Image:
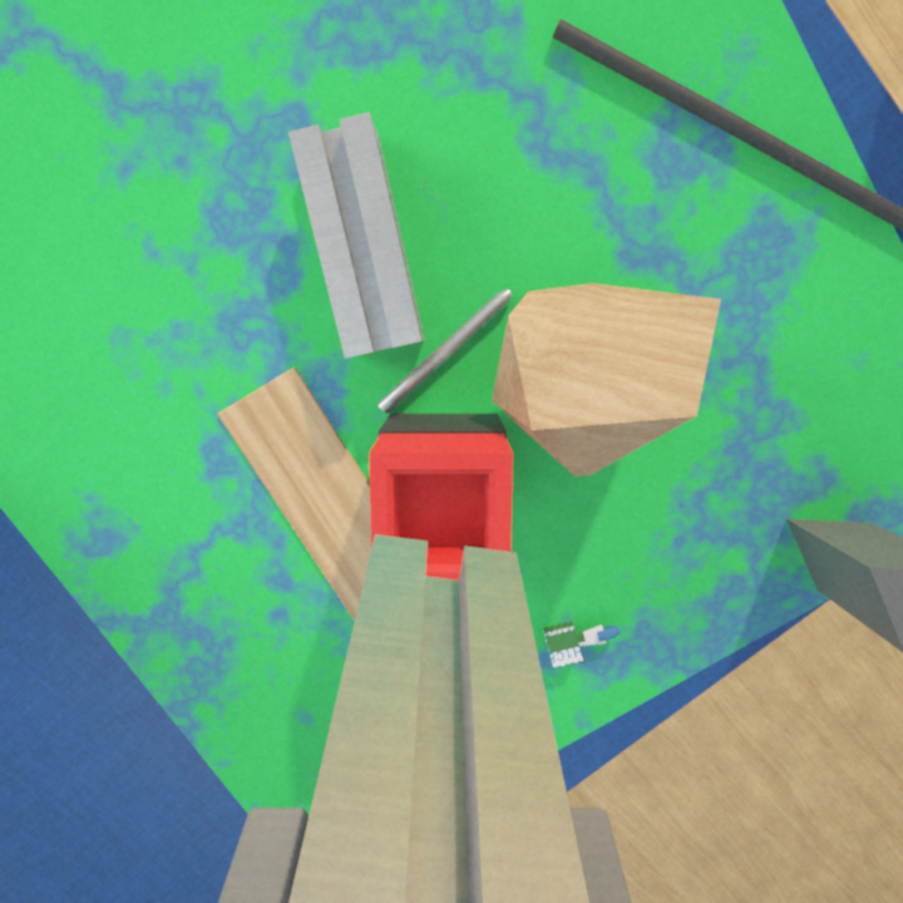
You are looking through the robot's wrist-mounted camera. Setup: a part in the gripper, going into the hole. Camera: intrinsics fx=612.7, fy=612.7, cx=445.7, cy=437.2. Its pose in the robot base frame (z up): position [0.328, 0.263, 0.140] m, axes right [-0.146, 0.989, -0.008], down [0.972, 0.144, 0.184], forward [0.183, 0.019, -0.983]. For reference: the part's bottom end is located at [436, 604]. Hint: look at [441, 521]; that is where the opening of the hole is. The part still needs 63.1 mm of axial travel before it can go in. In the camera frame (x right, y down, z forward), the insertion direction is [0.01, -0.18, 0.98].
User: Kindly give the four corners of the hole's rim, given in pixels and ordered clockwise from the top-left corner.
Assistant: [392, 475], [489, 475], [488, 567], [394, 566]
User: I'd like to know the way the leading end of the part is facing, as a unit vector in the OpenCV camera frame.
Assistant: [0.00, -0.33, 0.94]
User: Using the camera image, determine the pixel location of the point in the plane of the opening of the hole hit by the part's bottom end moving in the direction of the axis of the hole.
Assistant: [440, 514]
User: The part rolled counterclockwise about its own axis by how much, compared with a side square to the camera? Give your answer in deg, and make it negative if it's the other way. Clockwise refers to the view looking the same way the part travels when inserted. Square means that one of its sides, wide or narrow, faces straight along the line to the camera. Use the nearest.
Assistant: -6
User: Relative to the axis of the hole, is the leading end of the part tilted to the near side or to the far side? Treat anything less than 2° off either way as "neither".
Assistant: Near side
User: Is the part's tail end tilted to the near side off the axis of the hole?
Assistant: No
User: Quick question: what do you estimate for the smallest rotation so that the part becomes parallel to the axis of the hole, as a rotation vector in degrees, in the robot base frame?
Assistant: [2, -9, 0]
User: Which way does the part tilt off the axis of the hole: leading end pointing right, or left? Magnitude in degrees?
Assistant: Left, 1°
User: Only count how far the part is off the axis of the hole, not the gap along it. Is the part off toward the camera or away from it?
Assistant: toward
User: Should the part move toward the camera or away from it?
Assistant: away
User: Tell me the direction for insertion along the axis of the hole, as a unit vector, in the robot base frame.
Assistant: [0.00, 0.00, -1.00]
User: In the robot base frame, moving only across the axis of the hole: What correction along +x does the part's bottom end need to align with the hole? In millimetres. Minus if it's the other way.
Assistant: 2.2
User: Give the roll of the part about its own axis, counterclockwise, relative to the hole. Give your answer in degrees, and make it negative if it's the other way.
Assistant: -8
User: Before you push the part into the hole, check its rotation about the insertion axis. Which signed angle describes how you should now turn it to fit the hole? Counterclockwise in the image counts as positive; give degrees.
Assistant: +8°
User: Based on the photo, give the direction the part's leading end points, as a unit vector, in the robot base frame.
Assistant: [-0.15, -0.03, -0.99]
